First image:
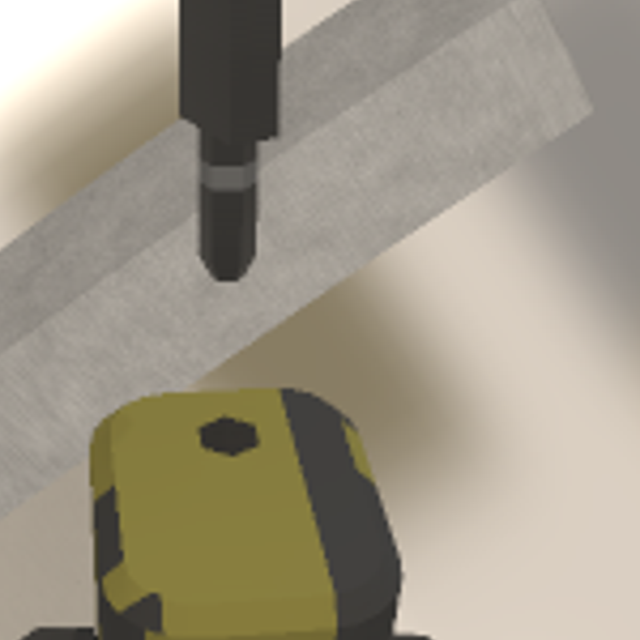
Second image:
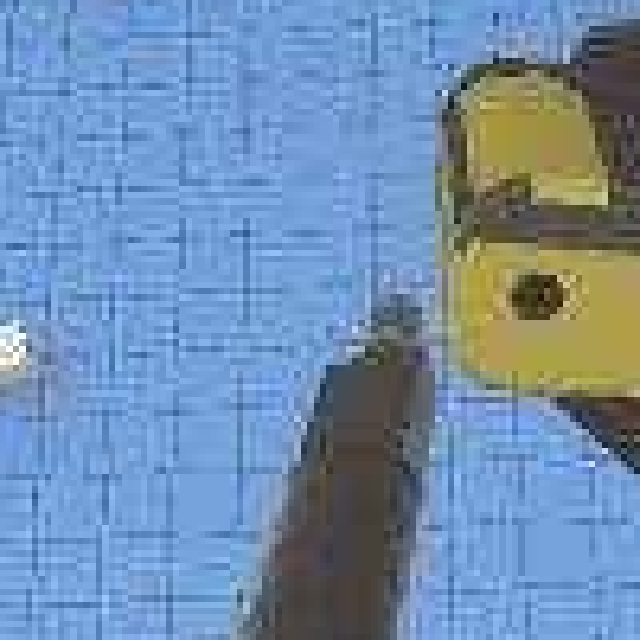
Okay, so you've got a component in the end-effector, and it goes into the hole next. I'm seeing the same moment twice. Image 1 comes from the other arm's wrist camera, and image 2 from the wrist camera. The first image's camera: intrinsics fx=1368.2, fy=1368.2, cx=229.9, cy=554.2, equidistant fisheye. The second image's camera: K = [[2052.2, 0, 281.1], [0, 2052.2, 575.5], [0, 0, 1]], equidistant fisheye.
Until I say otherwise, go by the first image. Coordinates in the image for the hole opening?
(228, 436)
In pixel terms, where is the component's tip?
(227, 276)
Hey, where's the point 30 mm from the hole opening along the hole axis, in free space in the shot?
(243, 87)
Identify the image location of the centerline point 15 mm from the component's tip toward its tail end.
(228, 107)
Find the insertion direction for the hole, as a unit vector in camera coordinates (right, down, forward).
[-0.03, 0.73, 0.68]
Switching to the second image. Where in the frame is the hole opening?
(538, 296)
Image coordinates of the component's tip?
(399, 306)
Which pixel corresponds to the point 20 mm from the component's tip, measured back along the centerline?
(373, 417)
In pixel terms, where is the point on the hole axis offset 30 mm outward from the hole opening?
(566, 463)
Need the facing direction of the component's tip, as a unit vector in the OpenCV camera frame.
[0.15, -0.55, 0.82]
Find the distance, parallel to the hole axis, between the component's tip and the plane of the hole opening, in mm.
7.1 mm
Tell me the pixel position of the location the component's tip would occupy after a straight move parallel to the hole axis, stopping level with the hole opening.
(398, 272)
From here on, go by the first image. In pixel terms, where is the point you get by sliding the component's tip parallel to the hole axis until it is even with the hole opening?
(224, 345)
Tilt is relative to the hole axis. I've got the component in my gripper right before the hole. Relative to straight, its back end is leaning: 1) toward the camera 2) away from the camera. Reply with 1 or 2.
2
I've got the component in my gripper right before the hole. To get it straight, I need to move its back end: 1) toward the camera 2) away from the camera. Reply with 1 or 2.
1
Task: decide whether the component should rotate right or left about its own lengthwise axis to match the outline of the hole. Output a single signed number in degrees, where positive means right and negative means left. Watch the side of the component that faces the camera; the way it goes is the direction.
-21.2
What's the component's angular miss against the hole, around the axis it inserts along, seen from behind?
21.2 degrees counterclockwise
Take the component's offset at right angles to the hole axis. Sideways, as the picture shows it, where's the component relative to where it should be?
Too far left
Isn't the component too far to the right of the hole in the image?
No
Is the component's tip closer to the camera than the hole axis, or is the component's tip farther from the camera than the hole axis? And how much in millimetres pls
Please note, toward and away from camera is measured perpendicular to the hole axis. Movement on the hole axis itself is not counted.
13.0 mm farther
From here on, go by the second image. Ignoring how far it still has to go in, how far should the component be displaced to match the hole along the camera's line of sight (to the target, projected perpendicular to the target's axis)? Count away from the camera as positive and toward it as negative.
+3.9 mm
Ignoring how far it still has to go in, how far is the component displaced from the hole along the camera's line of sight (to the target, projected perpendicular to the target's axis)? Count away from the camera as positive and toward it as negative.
-3.9 mm
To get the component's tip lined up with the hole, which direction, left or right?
right
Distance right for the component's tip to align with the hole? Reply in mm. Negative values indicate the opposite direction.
12.4
